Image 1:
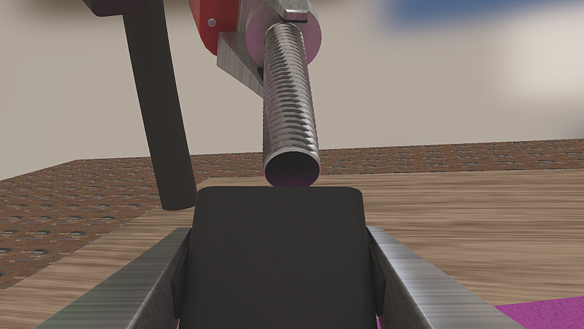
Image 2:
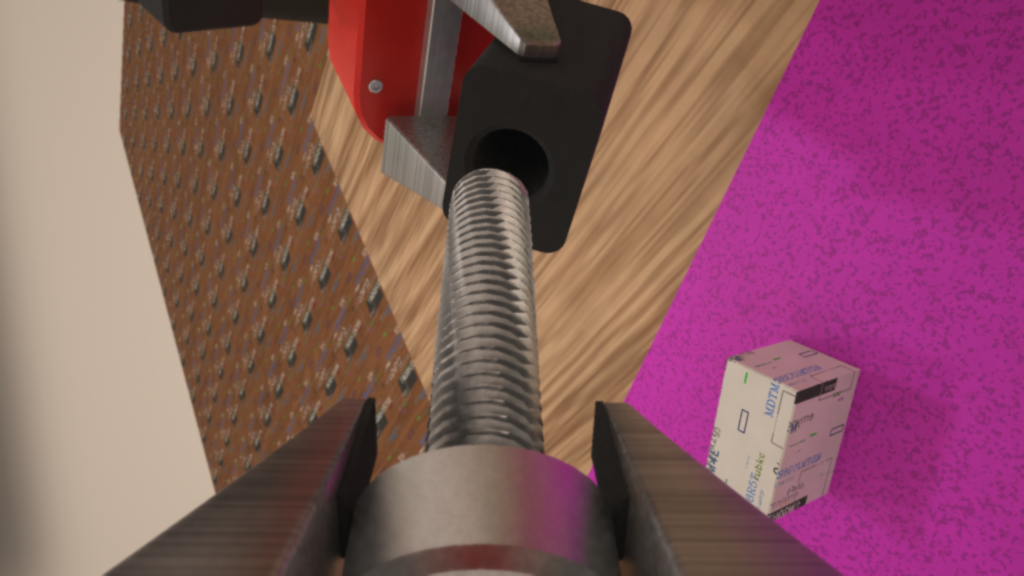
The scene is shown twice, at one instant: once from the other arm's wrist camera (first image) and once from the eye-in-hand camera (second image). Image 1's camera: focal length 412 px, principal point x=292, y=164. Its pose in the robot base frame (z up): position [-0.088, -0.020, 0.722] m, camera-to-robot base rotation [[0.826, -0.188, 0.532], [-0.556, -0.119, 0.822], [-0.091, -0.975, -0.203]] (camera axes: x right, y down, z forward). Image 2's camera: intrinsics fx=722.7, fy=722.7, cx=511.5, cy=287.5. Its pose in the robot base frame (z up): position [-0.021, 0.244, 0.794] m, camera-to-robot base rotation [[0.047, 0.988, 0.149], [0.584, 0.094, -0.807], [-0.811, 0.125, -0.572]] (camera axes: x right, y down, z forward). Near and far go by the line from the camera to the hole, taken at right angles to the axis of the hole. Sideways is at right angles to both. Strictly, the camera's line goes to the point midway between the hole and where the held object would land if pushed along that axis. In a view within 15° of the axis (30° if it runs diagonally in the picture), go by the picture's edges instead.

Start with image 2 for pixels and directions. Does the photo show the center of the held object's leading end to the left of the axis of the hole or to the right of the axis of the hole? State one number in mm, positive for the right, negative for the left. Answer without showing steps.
-0.5
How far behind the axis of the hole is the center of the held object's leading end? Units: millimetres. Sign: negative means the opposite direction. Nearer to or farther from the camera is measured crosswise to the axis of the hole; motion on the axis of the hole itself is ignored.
2.7
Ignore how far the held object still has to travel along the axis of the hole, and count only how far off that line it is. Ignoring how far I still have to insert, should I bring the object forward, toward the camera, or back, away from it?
I should bring it forward.
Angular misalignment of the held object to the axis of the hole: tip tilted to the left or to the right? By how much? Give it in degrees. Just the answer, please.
Left, 13 degrees
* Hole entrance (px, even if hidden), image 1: x=284, y=212
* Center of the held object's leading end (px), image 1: x=292, y=171
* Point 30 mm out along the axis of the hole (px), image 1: x=284, y=135
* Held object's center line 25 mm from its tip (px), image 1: x=289, y=125
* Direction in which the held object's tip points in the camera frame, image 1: [0.04, 0.68, -0.73]
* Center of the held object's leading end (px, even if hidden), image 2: x=489, y=201
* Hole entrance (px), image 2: x=508, y=168
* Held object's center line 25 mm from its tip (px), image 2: x=488, y=257
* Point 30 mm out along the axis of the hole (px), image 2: x=478, y=226
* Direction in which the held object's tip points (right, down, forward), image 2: [-0.01, -0.60, 0.80]
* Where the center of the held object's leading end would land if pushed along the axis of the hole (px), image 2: x=503, y=175
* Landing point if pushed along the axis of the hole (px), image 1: x=292, y=210
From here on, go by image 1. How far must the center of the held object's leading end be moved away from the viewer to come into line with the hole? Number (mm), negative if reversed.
1.0
